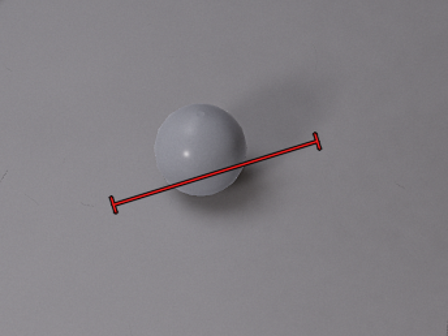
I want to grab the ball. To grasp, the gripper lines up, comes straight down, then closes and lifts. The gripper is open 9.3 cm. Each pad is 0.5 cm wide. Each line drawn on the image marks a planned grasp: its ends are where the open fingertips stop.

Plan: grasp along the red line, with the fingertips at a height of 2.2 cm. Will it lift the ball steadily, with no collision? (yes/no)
no
